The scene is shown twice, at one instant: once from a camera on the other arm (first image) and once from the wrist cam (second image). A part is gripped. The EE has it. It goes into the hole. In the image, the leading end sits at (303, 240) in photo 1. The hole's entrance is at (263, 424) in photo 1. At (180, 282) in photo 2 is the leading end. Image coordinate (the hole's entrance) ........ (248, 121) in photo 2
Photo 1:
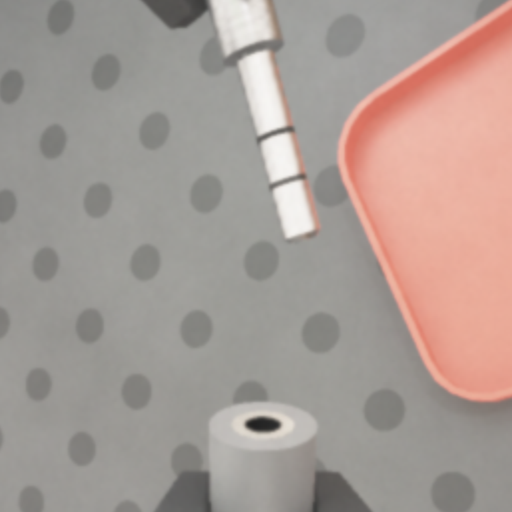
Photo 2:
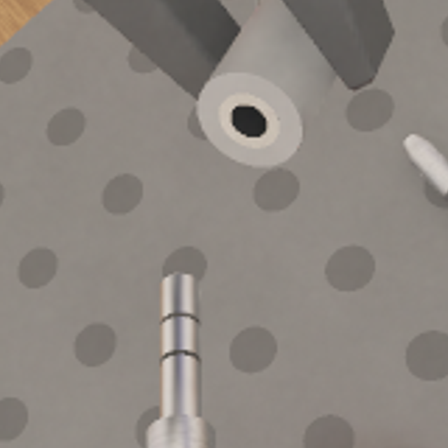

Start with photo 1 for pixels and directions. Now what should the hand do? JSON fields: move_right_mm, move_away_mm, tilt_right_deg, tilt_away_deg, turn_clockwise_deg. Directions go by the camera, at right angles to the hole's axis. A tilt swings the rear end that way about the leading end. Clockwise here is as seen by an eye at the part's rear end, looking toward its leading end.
{"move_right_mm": -6.0, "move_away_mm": -7.9, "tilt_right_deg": 17, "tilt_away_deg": -16, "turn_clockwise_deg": 0}
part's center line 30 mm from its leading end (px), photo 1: (253, 53)
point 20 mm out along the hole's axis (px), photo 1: (264, 315)
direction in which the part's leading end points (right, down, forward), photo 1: [0.28, 0.94, 0.19]
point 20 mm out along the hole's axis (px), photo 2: (204, 195)
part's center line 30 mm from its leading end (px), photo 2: (181, 434)
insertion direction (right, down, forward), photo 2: [0.40, -0.75, 0.53]
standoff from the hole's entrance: 30.6 mm
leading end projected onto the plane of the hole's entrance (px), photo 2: (247, 166)
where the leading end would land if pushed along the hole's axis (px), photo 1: (296, 406)
